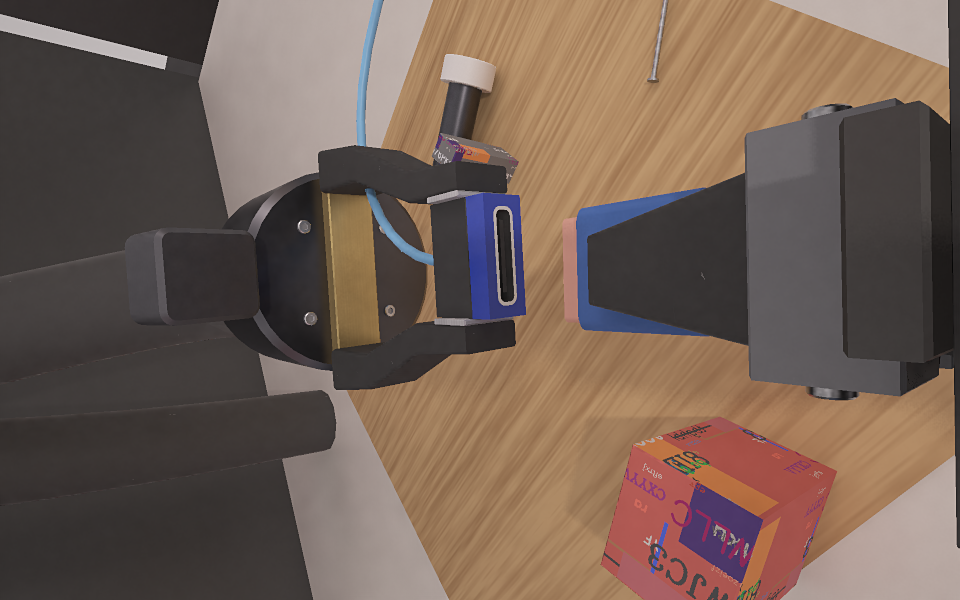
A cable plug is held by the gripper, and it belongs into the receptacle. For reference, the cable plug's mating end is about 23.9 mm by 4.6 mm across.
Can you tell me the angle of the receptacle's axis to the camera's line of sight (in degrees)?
43°
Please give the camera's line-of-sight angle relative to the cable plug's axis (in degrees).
49°
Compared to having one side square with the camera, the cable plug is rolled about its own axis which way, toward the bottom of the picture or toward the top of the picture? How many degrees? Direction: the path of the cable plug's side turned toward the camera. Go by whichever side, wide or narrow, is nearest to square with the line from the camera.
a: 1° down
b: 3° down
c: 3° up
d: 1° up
c
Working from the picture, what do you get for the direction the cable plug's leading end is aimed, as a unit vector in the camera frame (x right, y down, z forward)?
[-0.64, 0.01, 0.77]
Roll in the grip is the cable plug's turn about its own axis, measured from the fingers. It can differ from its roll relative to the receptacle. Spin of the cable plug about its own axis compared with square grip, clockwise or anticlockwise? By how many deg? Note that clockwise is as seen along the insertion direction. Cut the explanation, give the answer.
0°
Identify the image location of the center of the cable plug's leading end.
(569, 270)
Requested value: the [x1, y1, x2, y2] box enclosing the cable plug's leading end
[561, 219, 576, 322]
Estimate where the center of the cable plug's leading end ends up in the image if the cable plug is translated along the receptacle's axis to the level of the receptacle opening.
(505, 274)
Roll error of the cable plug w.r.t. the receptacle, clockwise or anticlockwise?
Clockwise
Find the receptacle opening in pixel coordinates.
(505, 255)
